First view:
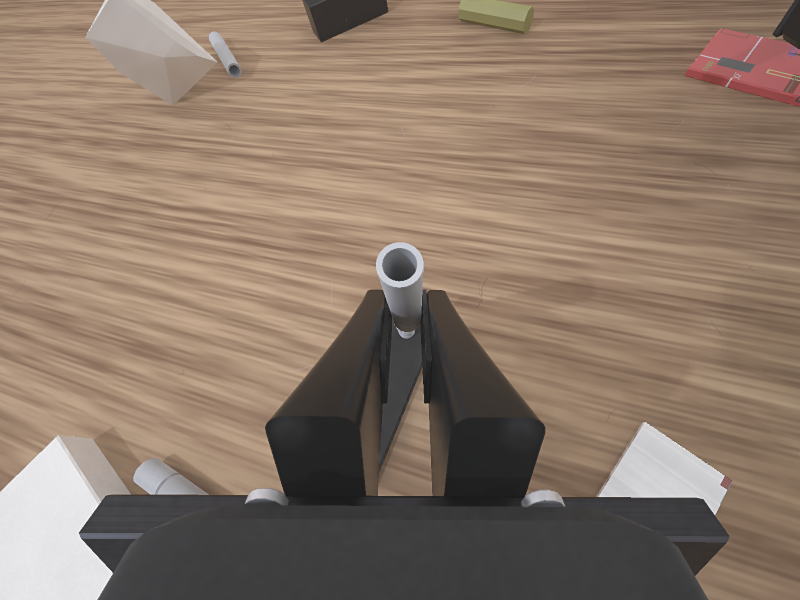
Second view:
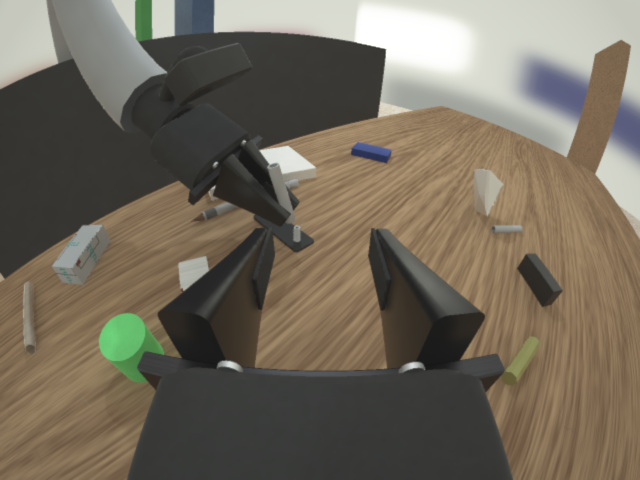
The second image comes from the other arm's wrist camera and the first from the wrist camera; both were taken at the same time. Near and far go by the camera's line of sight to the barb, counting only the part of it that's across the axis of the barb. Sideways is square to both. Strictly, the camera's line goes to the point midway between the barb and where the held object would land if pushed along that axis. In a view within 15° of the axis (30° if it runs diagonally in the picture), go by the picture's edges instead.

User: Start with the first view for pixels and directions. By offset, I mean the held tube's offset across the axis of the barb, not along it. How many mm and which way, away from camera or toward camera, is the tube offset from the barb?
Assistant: 5.1 mm toward the camera.
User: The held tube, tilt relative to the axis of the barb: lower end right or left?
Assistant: left
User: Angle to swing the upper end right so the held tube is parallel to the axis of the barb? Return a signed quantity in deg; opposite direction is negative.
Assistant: -2
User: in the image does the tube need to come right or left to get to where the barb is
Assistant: left
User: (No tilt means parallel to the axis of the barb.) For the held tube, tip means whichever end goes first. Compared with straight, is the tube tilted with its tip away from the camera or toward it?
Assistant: It's tilted with its tip away from the camera.
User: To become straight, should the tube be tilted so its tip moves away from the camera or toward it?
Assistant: It should be tilted so its tip moves toward the camera.
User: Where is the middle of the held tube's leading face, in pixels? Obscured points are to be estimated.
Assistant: [407, 318]
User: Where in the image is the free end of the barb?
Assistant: [400, 316]
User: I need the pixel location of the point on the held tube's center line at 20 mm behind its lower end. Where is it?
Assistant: [405, 303]
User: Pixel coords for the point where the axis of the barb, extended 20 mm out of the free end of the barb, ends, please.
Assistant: [389, 288]
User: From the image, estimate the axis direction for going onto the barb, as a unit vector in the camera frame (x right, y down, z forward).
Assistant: [0.15, 0.44, 0.89]
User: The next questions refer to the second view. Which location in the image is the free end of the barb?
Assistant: [297, 227]
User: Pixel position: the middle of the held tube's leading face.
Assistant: [290, 220]
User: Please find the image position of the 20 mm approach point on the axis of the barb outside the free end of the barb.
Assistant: [297, 206]
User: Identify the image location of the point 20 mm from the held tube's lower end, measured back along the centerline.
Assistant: [283, 199]
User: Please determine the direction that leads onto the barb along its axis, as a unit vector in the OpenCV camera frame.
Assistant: [-0.06, 0.78, 0.62]
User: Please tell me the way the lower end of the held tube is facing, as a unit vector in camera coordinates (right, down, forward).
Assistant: [0.18, 0.75, 0.64]
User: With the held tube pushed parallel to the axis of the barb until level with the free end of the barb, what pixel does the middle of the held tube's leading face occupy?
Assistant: [290, 228]
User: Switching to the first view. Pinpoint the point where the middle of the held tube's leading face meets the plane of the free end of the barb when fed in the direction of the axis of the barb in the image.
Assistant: [410, 327]
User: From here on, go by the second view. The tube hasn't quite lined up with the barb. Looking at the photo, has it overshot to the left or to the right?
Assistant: It has overshot to the left.
